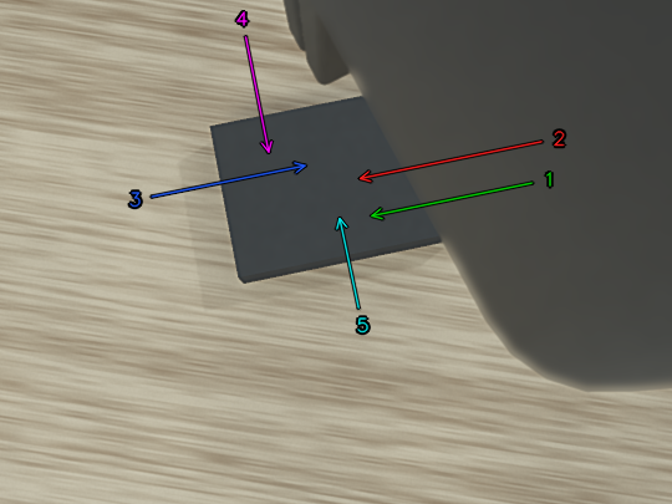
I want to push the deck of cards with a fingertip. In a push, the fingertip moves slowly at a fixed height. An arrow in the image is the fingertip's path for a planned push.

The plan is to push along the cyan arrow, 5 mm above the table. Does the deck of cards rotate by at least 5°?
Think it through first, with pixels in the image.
The push goes from (358, 308) to (339, 218).
In the image, it goes mostly up.
The center of mass is at (333, 183).
The push's line passes through the center of mass.
Pushing up, through the center of mass, slides it with almost no turn.
Answer: No.
